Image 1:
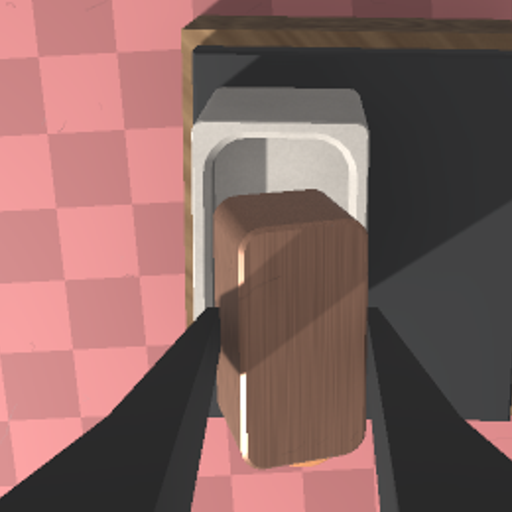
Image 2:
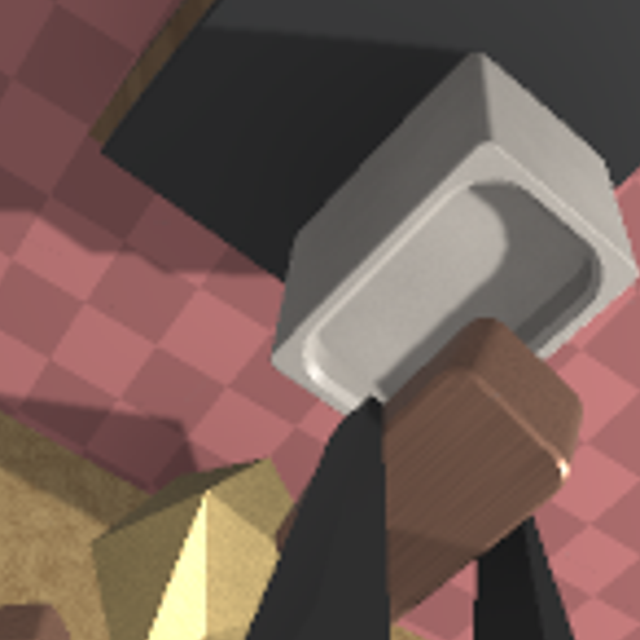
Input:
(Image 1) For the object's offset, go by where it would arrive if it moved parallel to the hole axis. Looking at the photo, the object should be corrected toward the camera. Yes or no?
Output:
No
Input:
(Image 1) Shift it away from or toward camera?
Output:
Away
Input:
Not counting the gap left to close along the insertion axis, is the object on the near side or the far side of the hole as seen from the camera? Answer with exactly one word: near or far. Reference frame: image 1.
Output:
near
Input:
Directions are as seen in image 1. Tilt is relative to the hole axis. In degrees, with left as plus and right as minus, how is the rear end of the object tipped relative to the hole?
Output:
-18°
